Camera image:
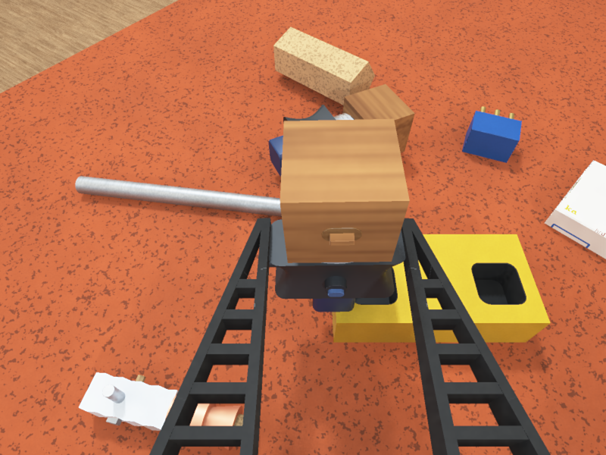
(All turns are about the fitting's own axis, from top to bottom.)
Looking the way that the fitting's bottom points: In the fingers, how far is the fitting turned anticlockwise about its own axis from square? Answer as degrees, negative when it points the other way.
0
